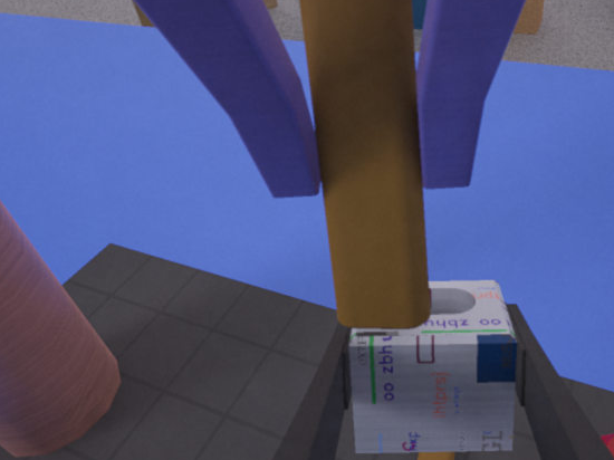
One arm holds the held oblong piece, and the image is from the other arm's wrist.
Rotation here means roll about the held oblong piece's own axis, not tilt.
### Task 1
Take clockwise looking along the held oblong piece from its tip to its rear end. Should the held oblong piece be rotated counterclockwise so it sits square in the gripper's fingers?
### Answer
No
